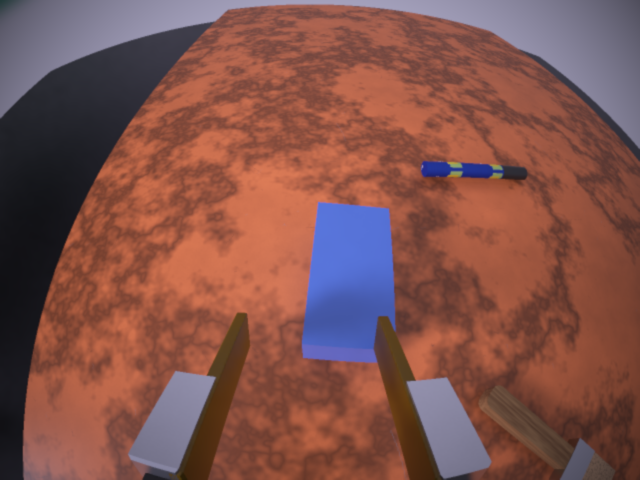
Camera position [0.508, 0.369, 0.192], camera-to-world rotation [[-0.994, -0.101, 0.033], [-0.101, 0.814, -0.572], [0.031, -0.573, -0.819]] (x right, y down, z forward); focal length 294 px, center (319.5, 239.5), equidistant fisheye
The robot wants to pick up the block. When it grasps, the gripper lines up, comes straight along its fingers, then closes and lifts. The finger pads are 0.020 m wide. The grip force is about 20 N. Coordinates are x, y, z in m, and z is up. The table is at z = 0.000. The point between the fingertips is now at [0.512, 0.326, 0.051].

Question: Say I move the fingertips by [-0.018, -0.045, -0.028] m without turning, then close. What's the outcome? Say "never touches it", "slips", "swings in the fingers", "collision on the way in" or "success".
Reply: success
